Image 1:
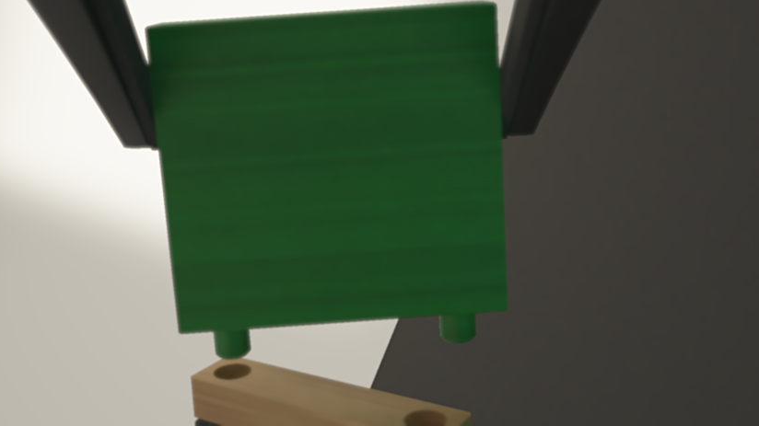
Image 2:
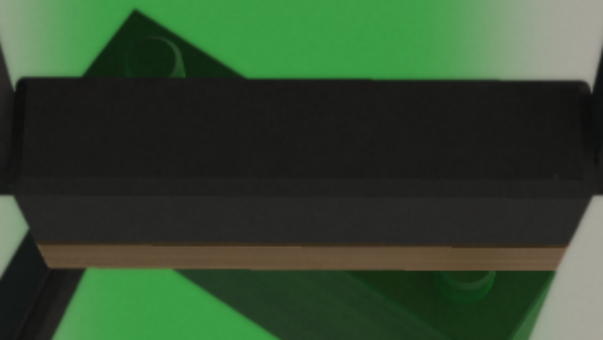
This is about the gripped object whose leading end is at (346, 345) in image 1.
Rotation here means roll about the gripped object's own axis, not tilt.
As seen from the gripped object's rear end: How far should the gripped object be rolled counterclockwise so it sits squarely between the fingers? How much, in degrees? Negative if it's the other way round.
0
